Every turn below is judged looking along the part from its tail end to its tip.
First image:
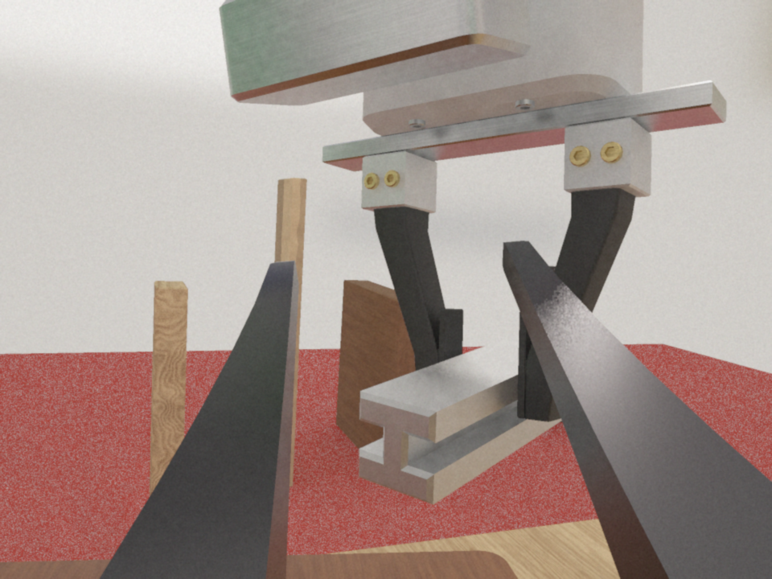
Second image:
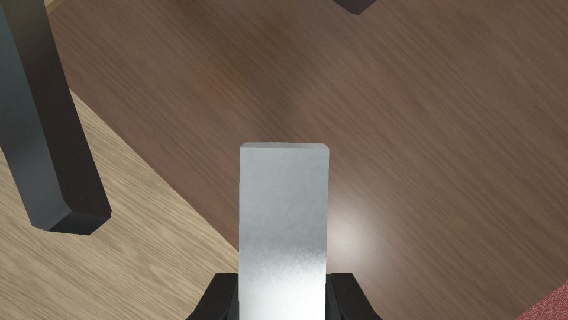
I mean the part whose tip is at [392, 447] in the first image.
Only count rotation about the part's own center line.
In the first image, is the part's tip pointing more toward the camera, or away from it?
Toward
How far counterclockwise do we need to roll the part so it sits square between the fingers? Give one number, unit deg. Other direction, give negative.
-6
